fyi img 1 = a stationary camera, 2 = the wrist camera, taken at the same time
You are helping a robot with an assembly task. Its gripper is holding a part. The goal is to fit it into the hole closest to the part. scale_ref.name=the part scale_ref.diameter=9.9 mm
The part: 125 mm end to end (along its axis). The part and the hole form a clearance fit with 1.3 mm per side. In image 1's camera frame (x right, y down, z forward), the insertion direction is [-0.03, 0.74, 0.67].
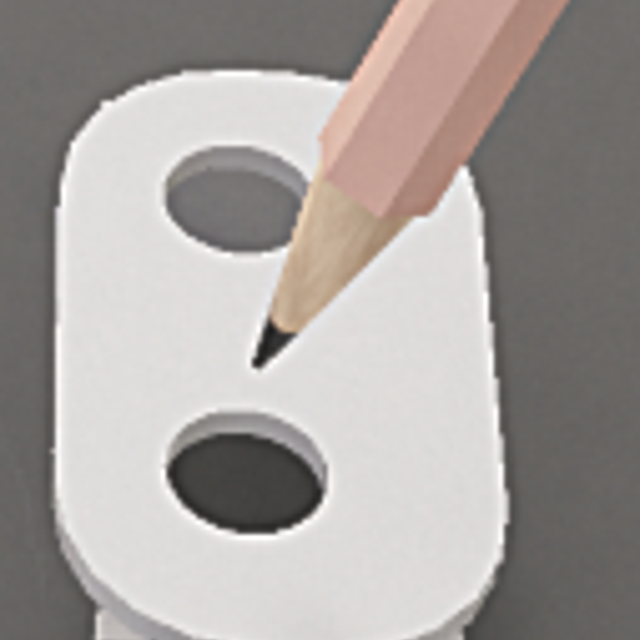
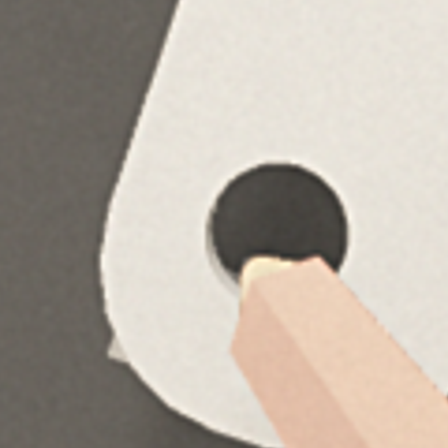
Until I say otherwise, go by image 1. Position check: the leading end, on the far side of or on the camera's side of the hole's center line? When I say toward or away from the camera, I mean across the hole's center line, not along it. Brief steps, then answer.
Image 1: leading end at (257, 365), hole at (246, 471)
Image 2: leading end at (249, 262), hole at (276, 235)
Let g be the gap along the axis, d the offset away from image 1's camera, and s the offset to the right in image 1
s ≈ -0.5 mm
In image 1 it looks 7.9 mm out along the axis: 0.66 g + 0.75 d = 7.9
In image 2 it looks 2.8 mm out along the axis: 0.29 g - 0.94 d - 0.16 s = 2.8
Solving: g = 11.3 mm, d = 0.6 mm
So: Far side
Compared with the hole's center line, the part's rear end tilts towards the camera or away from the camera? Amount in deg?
Away, 10 deg
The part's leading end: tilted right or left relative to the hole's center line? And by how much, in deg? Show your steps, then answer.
Leading end at (257, 365)
30 mm back along its center line: (440, 69)
If it were straight, that would be at (302, 76)
The difference has a component of 136.1 px right
At about 14.39 px/mm, that's 136.1 / 14.39 = 9.5 mm
Its rear end leans asin(9.5 / 30) = 18° that way, so its leading end points left
So: Left, 18 deg
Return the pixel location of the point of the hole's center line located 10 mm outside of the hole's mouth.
(260, 384)
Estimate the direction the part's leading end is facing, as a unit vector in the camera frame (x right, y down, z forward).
[-0.37, 0.75, 0.55]
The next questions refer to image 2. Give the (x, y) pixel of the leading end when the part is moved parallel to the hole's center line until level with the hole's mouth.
(275, 227)
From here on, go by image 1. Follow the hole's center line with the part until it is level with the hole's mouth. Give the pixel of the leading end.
(241, 464)
